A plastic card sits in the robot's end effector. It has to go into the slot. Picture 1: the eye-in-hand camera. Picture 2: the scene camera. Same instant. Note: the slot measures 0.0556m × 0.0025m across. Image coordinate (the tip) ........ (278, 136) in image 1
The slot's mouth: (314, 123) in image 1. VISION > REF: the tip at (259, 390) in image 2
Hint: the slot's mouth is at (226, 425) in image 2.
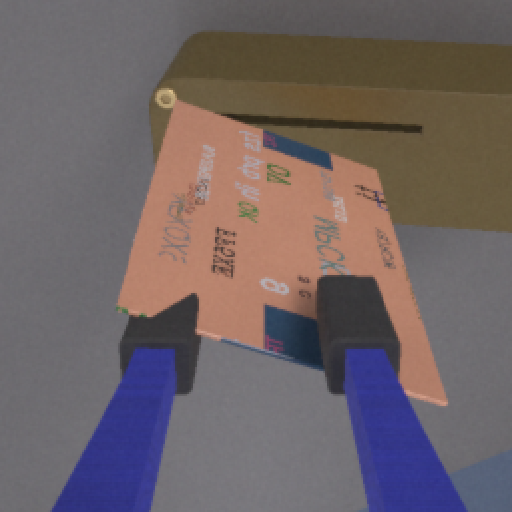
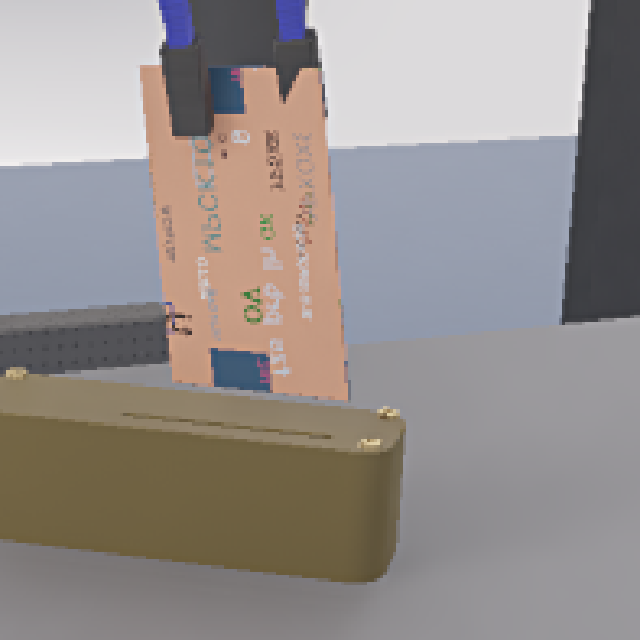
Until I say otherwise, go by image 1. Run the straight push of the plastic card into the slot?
No. Tilt the plastic card's back end 7° left and 6° away from the camera, pivoting on its tip. Twist it 21° counterclockwise, as seen from its back end. Move the plastic card 9 mm right. Then guide it straight in.
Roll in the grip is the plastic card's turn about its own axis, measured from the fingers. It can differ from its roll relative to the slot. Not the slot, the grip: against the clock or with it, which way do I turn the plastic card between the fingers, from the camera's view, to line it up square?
against
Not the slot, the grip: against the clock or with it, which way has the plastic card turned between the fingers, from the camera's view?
with
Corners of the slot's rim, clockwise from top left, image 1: (211, 113), (422, 125), (421, 134), (211, 121)
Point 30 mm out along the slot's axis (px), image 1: (304, 181)
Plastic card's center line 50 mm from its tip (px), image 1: (282, 237)
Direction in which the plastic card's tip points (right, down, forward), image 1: [0.00, -0.52, 0.85]
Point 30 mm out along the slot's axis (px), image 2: (232, 314)
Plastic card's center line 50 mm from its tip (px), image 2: (241, 205)
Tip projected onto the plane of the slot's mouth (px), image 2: (257, 429)
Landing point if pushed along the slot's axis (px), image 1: (282, 118)
